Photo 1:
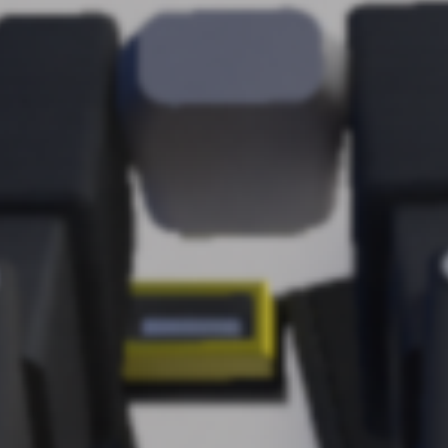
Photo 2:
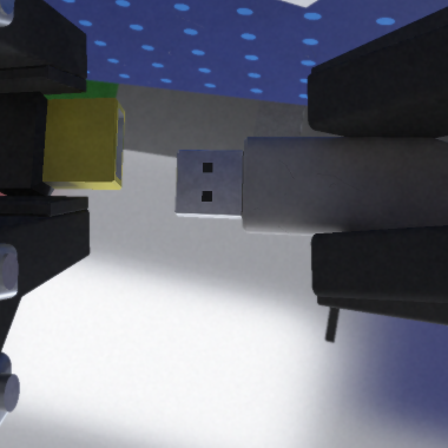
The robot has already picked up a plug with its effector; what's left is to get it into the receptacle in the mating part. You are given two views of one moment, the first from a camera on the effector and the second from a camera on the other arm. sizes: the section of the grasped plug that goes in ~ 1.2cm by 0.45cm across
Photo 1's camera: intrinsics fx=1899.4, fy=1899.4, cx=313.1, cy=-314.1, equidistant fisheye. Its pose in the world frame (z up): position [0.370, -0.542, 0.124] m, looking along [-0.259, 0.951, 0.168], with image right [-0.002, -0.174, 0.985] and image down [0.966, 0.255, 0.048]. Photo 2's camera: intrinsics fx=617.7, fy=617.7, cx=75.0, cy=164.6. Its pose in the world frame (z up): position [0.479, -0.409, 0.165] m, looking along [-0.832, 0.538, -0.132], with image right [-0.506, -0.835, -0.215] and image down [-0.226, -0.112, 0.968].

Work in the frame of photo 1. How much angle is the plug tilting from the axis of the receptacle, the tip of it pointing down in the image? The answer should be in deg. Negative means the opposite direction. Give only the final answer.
-0.9
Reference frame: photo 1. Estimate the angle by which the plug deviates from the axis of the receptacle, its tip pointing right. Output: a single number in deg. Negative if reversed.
-1.0
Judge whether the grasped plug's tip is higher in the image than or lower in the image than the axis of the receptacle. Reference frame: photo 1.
Higher
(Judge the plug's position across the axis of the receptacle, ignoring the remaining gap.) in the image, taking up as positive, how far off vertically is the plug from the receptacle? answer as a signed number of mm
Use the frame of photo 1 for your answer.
+8.0 mm
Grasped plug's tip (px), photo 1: (243, 215)
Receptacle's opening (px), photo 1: (190, 317)
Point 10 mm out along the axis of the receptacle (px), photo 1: (184, 295)
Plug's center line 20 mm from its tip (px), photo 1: (238, 159)
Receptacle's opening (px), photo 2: (119, 144)
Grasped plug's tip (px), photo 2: (177, 183)
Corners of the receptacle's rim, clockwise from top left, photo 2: (118, 107), (123, 115), (121, 181), (115, 175)
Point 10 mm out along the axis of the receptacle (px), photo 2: (175, 144)
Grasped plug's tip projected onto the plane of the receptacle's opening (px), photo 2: (126, 182)
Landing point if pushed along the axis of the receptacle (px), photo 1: (246, 239)
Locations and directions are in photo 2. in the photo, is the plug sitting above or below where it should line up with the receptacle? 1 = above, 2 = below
2
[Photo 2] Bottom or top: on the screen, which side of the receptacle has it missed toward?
bottom
